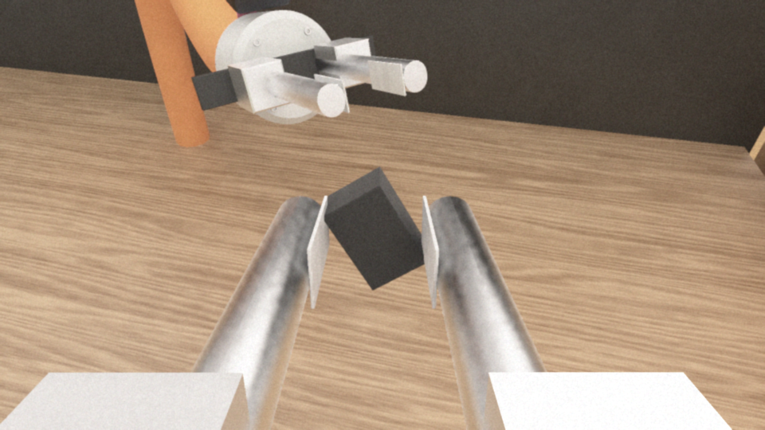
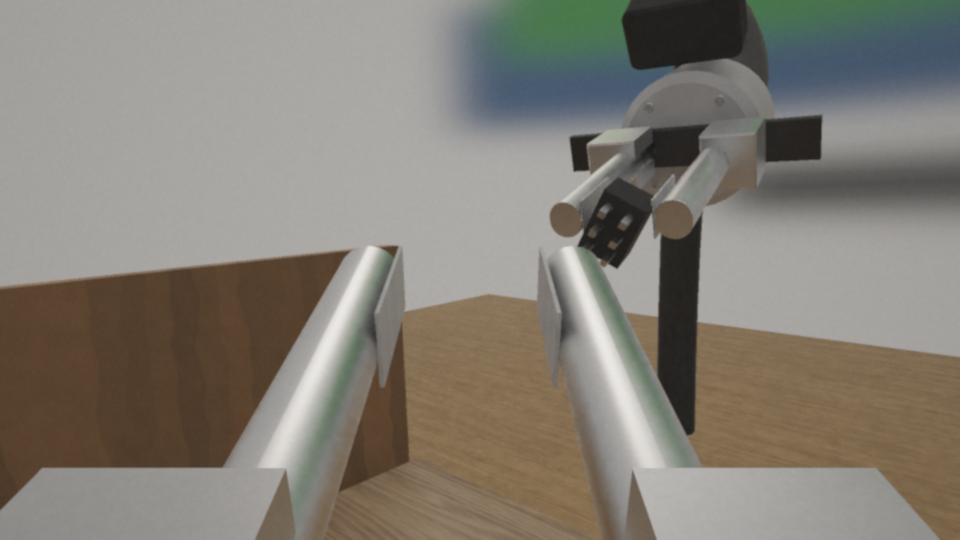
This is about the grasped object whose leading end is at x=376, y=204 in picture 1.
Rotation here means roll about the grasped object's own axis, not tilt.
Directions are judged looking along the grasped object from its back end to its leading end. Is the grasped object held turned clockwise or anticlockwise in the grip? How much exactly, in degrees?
31 deg anticlockwise
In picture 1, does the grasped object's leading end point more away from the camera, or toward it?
Away
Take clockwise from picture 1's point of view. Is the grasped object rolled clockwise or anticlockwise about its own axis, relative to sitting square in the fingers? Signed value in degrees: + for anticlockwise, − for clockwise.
31
